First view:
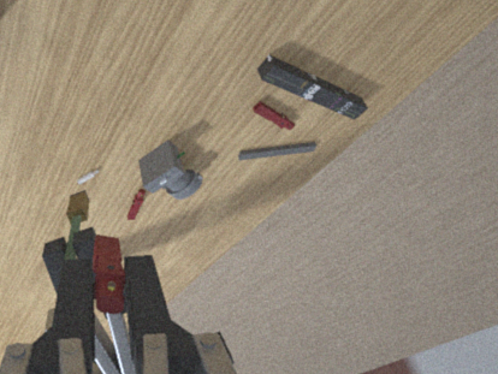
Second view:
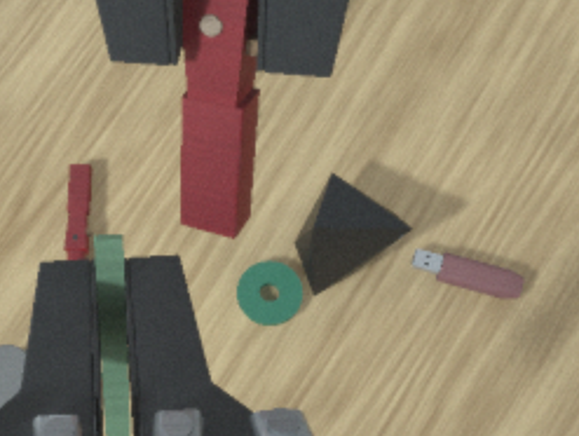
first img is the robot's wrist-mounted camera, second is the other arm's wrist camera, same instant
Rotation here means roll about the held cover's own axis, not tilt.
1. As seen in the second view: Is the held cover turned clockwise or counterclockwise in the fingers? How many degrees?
clockwise, 13°
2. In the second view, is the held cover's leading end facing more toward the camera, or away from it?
away
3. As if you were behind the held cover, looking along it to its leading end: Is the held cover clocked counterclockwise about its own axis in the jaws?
no
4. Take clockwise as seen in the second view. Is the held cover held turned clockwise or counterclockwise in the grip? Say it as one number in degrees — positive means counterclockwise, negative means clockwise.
-13
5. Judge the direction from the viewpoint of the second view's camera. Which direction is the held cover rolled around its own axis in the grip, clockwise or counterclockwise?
clockwise
